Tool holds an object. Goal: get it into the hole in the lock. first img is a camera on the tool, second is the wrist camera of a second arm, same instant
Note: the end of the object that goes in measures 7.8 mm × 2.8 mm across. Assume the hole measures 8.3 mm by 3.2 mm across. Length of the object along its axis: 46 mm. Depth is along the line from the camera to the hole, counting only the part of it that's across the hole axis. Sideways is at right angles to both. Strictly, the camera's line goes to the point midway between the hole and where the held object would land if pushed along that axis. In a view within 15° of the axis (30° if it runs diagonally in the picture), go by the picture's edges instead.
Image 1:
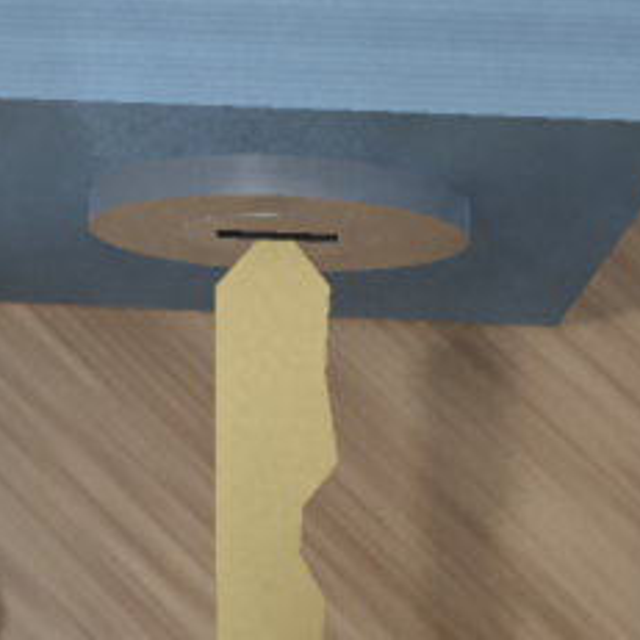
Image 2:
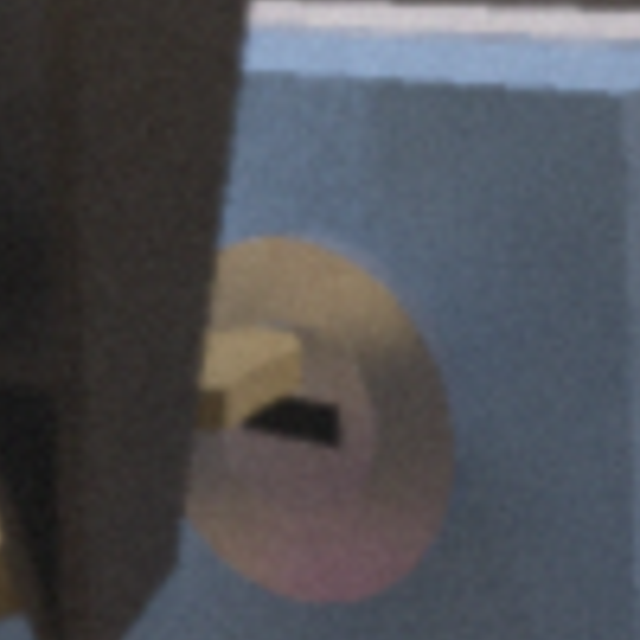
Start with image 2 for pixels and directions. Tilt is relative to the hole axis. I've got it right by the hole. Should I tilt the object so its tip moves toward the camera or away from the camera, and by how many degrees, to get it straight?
Tip toward the camera, 2°

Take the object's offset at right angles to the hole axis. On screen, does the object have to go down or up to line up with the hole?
Down

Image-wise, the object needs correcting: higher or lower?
Lower

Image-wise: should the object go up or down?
Down
